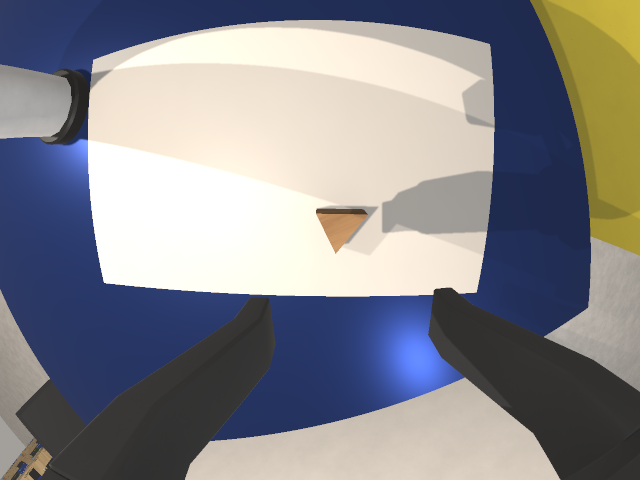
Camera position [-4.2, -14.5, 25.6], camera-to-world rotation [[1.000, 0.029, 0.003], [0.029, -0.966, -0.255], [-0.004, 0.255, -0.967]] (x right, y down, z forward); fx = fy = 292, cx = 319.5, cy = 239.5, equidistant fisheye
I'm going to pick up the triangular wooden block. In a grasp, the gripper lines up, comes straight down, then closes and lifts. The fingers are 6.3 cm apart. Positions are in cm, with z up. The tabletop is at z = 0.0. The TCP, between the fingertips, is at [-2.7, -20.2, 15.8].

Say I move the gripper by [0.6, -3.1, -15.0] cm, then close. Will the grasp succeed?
No

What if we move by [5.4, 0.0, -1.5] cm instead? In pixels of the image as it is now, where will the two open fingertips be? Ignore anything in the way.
[400, 307] and [514, 293]

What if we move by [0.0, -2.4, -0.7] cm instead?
[277, 361] and [416, 353]

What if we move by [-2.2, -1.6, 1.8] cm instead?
[209, 377] and [380, 376]

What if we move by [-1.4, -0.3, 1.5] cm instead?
[227, 347] and [406, 342]
